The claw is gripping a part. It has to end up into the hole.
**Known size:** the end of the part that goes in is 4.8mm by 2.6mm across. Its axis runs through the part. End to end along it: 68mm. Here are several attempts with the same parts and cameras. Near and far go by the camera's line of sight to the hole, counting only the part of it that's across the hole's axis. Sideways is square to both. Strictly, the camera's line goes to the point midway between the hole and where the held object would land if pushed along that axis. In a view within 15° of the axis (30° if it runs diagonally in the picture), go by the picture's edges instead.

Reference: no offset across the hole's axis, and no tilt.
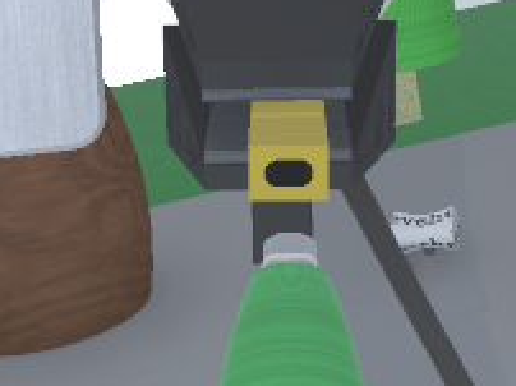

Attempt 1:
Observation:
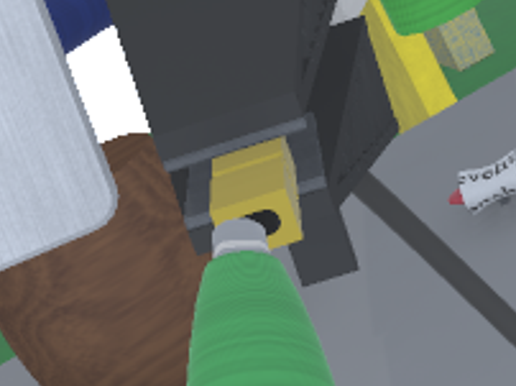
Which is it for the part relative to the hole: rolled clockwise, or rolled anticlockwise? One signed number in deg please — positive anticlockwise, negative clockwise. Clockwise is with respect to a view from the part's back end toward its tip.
-17

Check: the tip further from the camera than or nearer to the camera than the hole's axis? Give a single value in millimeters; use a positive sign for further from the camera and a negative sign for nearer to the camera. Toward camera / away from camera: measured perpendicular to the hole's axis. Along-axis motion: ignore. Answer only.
-6.8

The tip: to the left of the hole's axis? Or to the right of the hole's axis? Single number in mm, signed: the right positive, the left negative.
-1.8

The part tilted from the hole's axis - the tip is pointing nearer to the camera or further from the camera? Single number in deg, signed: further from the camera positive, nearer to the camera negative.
-1

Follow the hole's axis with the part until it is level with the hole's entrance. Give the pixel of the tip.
[237, 164]

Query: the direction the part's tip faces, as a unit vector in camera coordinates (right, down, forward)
[-0.06, -0.33, 0.94]

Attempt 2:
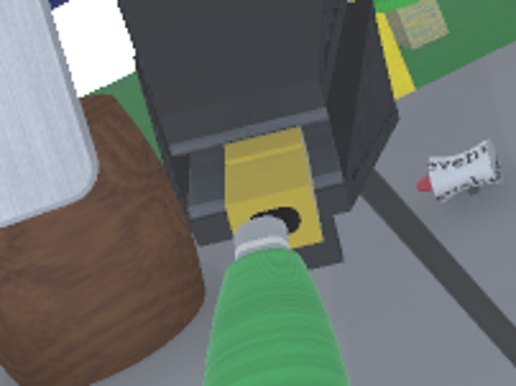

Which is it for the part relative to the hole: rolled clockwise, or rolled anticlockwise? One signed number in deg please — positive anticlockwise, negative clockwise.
0

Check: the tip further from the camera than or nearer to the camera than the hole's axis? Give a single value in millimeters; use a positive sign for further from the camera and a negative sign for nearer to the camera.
-2.8

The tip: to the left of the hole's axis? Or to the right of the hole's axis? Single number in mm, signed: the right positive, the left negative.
-1.4

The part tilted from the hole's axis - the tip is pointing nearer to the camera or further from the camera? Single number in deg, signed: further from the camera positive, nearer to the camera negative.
0

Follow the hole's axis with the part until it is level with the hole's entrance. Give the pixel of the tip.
[257, 198]

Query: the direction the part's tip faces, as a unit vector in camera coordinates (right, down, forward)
[-0.03, -0.34, 0.94]

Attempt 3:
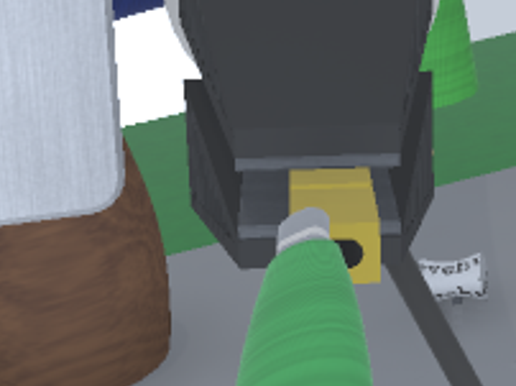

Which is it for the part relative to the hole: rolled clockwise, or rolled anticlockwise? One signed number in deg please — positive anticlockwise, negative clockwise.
25

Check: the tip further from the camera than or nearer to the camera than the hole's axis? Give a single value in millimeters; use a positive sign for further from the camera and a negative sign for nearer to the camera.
-4.8

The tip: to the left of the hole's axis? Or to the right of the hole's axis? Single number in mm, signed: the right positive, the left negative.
-2.7

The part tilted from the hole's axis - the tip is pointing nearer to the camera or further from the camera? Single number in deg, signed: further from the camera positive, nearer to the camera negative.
-4

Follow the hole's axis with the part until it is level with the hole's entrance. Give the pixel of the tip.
[303, 207]

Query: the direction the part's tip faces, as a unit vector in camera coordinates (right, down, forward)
[0.05, -0.35, 0.94]

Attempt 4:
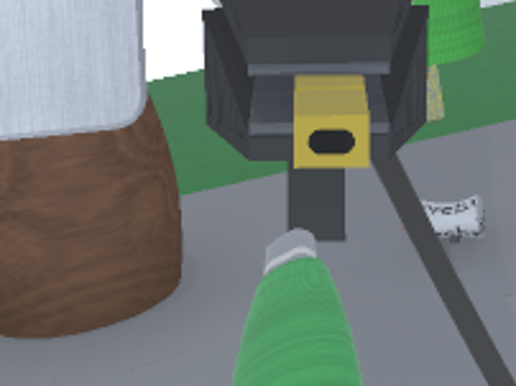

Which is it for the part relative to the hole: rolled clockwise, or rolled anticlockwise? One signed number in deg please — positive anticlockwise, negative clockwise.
29

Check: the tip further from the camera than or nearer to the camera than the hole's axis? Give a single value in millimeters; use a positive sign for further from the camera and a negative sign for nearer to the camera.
0.4

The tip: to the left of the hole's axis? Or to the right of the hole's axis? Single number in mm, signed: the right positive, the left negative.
-4.3

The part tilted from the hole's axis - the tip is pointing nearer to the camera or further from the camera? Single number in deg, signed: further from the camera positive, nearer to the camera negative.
0

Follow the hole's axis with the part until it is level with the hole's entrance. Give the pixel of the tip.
[292, 146]

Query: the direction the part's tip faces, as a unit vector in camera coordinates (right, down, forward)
[0.02, -0.31, 0.95]

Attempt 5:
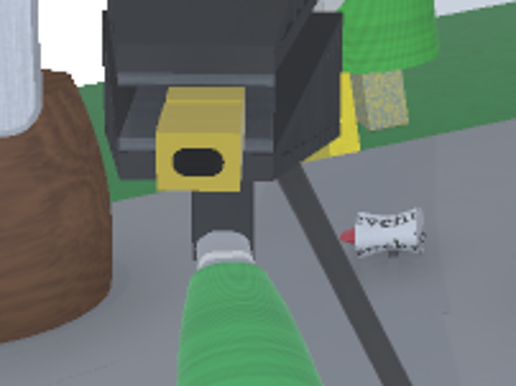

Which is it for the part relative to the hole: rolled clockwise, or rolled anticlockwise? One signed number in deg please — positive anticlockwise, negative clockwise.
2

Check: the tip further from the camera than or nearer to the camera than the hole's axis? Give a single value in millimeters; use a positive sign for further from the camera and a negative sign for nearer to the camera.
2.9

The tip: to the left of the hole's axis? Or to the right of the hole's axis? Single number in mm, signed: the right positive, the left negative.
3.2

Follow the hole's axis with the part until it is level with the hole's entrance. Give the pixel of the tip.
[226, 194]

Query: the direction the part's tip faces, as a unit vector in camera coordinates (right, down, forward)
[-0.09, -0.31, 0.95]

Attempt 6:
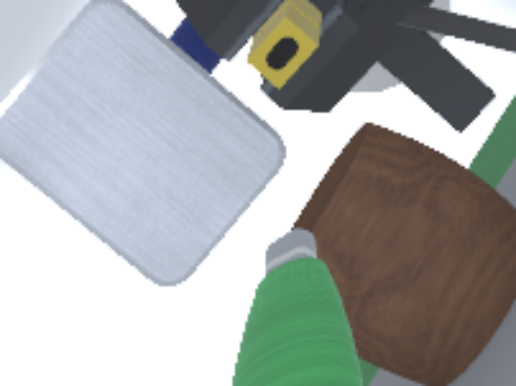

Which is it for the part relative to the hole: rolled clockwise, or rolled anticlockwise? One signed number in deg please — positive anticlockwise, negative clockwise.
-19

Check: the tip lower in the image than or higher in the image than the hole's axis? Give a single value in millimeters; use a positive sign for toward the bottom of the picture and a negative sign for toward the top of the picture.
2.8

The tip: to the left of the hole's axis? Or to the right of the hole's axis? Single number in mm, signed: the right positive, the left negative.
3.7

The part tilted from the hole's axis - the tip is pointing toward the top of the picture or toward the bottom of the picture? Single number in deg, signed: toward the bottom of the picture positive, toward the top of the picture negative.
-2

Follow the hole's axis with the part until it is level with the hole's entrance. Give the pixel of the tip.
[309, 73]

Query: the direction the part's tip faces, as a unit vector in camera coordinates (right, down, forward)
[0.02, -0.31, 0.95]

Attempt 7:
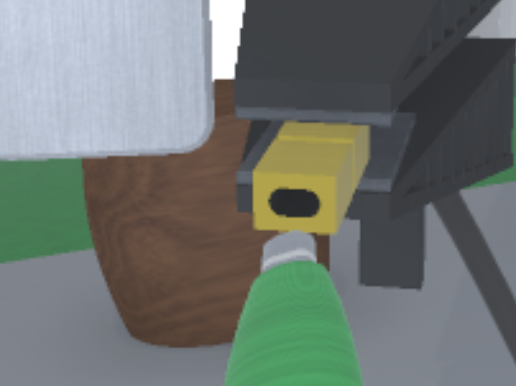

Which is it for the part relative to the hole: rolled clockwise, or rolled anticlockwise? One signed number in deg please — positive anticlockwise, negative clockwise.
16

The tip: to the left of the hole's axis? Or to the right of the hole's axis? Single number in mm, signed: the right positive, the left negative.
1.2

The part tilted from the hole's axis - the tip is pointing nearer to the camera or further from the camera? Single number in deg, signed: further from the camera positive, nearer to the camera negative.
5

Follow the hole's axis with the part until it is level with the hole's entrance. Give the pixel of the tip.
[307, 205]

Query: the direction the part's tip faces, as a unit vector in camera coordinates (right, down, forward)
[0.02, -0.31, 0.95]
